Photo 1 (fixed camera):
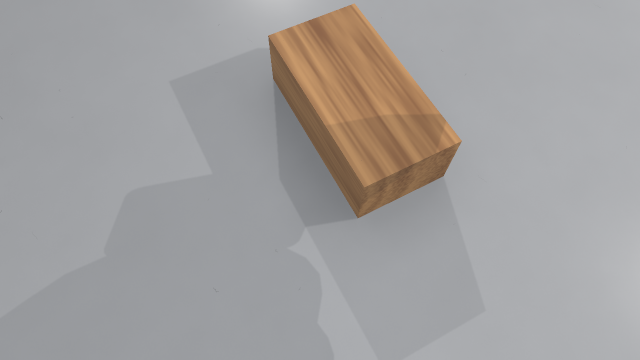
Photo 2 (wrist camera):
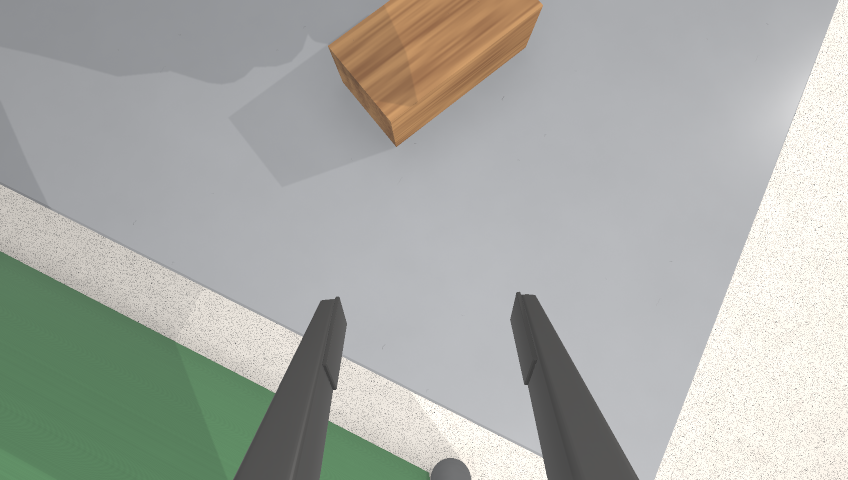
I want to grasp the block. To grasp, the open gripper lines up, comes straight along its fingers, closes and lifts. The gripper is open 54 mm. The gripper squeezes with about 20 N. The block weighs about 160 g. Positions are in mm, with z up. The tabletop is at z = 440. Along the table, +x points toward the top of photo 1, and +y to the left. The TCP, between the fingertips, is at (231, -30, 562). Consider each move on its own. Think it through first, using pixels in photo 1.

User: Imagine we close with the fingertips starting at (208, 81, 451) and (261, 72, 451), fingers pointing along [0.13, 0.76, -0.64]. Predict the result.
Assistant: Open fingertips: (436, 200) and (440, 122)
Their height above the table: 11 mm
Way in: clear.
The fingers overlap it by 13 mm from their tips.
They meet a corner or a slope.
That's too steep for friction to hold.
Answer: It slips out as the fingers close.

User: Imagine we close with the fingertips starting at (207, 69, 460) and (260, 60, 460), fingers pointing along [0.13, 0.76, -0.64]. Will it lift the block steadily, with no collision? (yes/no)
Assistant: Open fingertips: (460, 194) and (463, 114)
Their height above the table: 20 mm
Way in: clear.
Between the pads: nothing. They close 1 mm short of it.
Answer: no
